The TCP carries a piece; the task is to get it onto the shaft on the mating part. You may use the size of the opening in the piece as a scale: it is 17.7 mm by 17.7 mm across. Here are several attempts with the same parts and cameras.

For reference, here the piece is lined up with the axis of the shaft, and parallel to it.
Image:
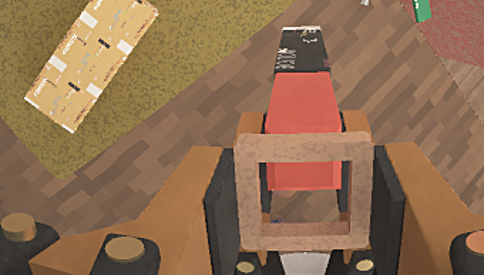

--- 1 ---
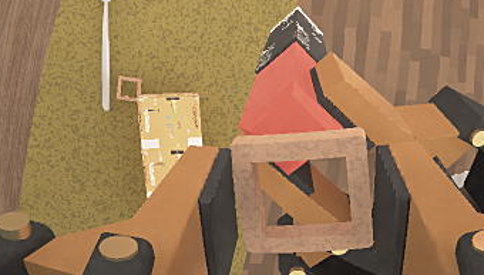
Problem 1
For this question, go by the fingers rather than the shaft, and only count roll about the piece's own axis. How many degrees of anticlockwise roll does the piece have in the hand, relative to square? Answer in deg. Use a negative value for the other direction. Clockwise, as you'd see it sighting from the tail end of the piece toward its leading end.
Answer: 5

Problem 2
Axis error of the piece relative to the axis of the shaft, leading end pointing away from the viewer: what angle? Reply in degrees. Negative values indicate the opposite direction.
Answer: 3

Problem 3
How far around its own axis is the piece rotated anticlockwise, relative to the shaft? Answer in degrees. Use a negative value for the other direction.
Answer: -35

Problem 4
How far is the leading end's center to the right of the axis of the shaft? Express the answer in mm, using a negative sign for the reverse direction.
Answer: 3.2

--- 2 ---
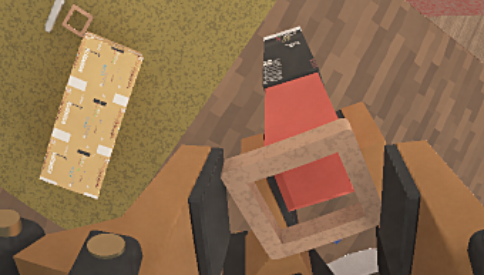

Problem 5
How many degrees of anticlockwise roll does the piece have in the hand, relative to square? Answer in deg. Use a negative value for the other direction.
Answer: 20

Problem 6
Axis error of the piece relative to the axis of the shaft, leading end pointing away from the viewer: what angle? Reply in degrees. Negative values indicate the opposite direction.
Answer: -6

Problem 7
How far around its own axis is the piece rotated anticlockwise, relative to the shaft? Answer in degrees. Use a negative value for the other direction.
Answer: 4

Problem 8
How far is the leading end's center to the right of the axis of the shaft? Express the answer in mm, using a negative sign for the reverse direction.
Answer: -2.4

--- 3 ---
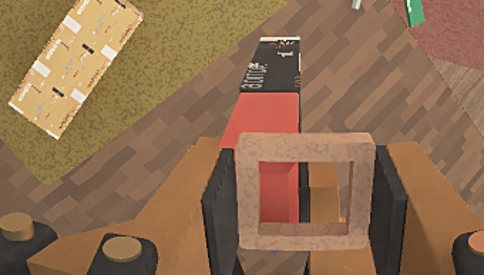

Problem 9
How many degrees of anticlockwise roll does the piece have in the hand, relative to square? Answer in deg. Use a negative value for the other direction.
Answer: -2

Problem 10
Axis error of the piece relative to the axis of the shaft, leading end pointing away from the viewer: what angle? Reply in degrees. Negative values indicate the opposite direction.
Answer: 0

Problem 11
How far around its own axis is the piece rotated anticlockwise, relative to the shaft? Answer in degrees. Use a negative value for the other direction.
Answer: -2

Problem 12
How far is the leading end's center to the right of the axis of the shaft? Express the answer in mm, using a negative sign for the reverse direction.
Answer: 9.4

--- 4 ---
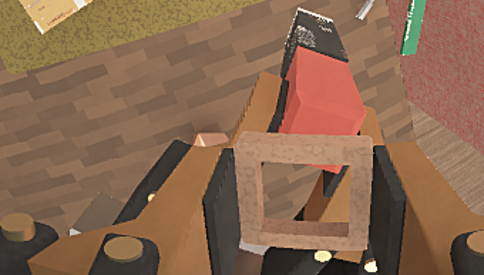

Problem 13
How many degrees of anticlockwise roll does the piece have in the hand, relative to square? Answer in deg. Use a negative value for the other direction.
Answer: 0

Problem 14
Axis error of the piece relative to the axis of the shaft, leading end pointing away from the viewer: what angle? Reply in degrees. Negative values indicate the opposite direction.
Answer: -2

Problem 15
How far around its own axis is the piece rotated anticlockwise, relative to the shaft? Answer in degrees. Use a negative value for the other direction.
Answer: 21

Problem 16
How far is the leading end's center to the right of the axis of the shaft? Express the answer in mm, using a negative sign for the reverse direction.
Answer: -3.1

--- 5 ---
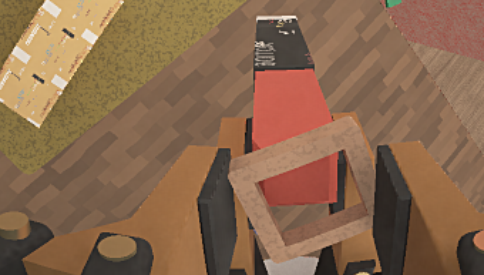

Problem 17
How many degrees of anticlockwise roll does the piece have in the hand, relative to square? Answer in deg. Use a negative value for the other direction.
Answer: 18

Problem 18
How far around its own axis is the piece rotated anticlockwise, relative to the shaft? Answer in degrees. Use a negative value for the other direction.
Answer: 18

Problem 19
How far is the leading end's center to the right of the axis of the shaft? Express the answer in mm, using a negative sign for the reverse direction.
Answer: 2.1

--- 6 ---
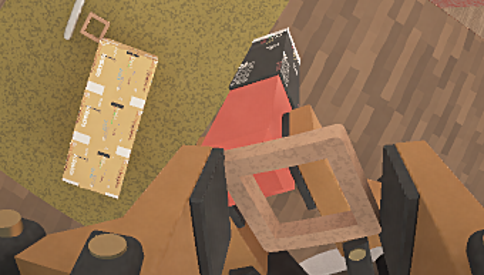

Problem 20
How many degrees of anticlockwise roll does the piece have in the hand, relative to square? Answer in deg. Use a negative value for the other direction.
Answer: 21

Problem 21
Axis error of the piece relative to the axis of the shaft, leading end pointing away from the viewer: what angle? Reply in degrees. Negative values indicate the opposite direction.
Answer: -10

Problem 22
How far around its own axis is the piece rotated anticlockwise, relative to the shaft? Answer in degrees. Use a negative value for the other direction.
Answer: 1

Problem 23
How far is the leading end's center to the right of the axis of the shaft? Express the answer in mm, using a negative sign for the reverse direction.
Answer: 12.3

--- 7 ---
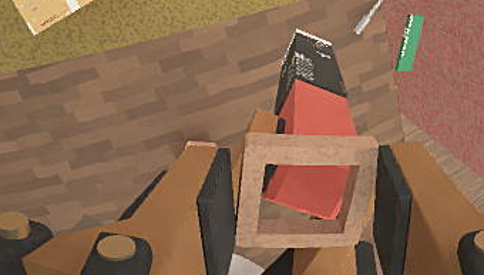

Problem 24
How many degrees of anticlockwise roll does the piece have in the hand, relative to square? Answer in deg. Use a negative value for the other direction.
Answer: -9

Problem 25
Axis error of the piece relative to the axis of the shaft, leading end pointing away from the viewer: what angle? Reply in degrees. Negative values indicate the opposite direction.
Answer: -6

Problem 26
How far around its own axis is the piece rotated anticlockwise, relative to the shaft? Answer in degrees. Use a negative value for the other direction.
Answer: 16

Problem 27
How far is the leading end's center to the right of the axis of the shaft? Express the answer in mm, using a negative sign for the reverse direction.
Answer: -2.4
